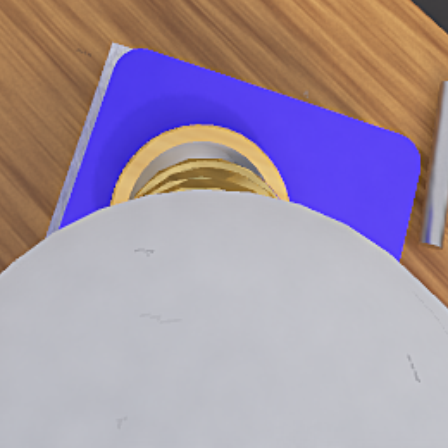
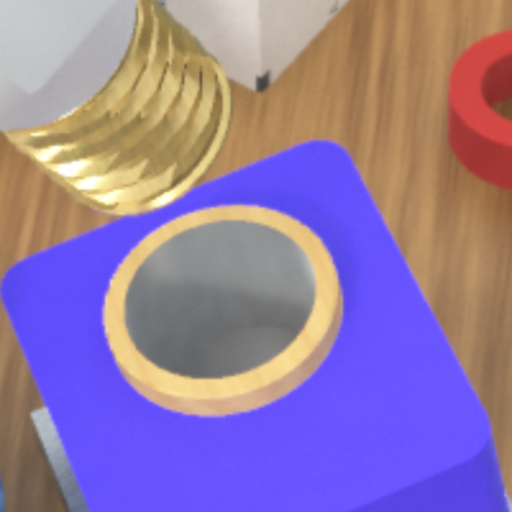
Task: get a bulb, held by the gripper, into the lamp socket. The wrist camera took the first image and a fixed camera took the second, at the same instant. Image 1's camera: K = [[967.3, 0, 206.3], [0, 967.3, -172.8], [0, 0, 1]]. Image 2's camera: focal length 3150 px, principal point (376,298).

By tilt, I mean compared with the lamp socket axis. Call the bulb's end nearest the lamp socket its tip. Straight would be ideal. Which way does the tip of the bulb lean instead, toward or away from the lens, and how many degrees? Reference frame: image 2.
Away from the lens, 2°

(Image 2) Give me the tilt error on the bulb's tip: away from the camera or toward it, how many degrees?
Away from the camera, 2°
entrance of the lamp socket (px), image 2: (219,298)

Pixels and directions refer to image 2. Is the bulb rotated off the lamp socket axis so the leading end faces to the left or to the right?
right

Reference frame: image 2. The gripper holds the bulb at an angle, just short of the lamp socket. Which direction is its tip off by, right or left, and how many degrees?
Right, 19 degrees
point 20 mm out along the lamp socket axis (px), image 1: (212,229)
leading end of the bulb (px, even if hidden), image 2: (150,132)
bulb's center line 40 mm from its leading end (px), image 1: (206,410)
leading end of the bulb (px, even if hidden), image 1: (206,243)
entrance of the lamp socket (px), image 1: (201,220)
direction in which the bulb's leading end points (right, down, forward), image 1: [0.00, 0.00, 1.00]
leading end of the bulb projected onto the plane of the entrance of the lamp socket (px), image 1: (187,225)
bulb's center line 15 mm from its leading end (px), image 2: (91,78)
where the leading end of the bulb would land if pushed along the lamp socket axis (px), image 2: (204,291)

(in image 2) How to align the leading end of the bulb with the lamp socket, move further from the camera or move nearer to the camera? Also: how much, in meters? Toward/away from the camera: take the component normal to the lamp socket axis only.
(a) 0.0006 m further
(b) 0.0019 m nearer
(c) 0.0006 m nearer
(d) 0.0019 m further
b

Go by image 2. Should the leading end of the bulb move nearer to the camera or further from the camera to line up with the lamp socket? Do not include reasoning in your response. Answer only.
nearer

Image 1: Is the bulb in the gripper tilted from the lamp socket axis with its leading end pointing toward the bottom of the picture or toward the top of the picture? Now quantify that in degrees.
up, 18°
